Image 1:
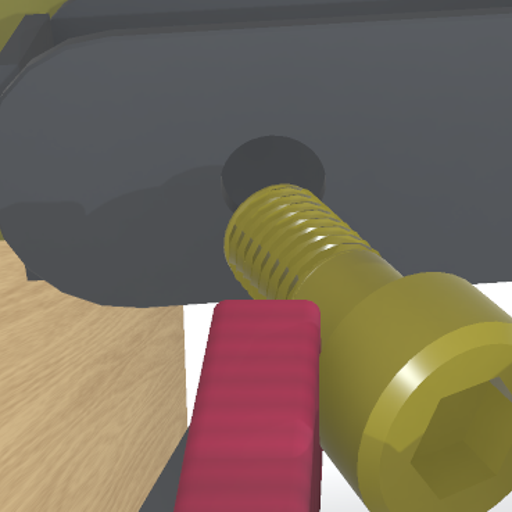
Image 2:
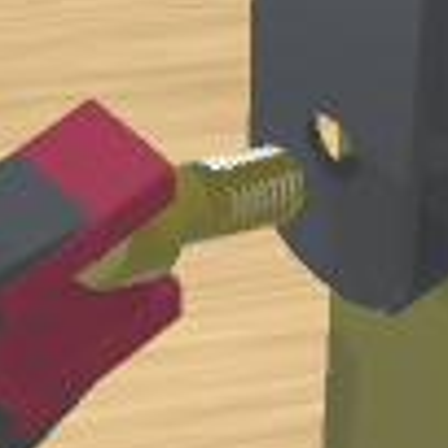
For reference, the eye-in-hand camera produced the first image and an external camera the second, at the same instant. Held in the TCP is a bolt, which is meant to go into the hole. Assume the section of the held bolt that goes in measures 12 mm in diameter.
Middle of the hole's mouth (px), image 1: (273, 183)
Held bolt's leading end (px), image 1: (273, 232)
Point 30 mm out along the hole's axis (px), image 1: (270, 345)
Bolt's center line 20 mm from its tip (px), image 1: (363, 327)
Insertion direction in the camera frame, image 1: [-0.07, -0.34, 0.94]
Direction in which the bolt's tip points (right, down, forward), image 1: [-0.48, -0.26, 0.84]
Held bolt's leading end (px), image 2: (277, 184)
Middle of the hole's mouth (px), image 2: (332, 149)
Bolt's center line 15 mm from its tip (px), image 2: (204, 200)
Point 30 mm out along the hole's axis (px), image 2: (176, 249)
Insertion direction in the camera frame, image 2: [0.70, -0.46, 0.54]
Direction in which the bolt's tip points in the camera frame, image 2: [0.62, -0.10, 0.78]
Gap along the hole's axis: 11 mm
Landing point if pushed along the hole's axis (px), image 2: (332, 149)
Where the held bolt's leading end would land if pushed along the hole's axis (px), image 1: (273, 183)
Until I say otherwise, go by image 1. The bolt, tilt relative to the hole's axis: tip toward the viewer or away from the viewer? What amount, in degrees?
4° away
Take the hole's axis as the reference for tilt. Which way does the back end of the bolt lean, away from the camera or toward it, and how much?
Toward the camera, 4 degrees.
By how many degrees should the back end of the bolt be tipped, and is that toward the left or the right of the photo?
25°, toward the left.
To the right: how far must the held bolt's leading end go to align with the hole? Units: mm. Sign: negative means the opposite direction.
0
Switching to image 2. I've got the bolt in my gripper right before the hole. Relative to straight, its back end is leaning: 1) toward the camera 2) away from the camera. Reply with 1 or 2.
1
